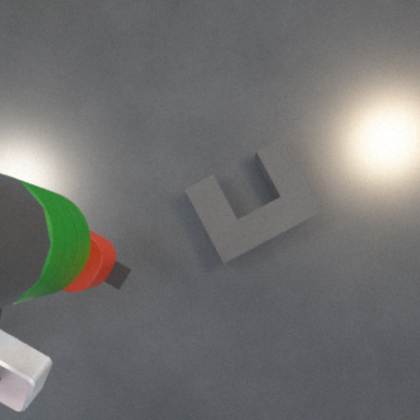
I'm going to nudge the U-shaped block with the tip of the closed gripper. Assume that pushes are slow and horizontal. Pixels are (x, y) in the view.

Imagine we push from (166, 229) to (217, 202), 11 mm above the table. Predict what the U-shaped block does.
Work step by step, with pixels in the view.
In the view, it goes mostly right.
The center of mass is at (256, 206).
The push's line passes above the center of mass.
Pushing right, above the center of mass, turns it clockwise.
Answer: It slides, and turns clockwise by about 10° (seen from above).
